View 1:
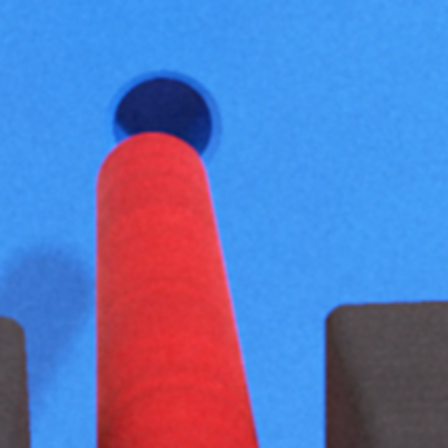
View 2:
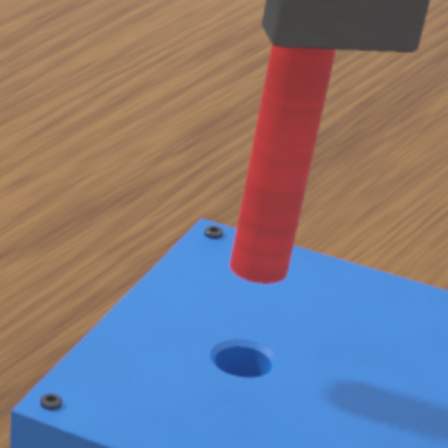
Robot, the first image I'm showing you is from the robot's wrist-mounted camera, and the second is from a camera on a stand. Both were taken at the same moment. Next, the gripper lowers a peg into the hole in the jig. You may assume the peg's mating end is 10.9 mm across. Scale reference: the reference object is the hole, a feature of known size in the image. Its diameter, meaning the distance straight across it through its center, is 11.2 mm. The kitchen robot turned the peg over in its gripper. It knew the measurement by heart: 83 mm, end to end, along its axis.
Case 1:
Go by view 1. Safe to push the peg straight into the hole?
Not yet. Tilt the peg's back end 3.1° closer to the camera, pivoting on its tip. Shift the peg 1.7 mm right. Then push it straight in.
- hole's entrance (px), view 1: [162, 128]
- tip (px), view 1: [152, 186]
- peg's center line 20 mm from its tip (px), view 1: [159, 268]
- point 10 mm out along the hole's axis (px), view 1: [165, 153]
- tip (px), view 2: [258, 268]
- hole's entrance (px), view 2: [243, 358]
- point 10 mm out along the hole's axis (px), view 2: [249, 315]
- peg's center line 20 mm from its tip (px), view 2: [277, 173]
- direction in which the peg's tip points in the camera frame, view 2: [-0.06, 0.82, 0.56]
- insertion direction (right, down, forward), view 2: [0.00, 0.82, 0.57]
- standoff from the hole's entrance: 21.7 mm
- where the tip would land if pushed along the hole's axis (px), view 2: [244, 362]
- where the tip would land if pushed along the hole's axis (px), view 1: [147, 128]
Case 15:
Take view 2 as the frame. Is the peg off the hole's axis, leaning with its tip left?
yes
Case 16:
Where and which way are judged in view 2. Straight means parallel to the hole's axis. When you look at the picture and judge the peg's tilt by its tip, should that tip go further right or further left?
The tip should go further right.
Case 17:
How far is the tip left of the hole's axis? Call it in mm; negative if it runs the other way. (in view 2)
-0.4
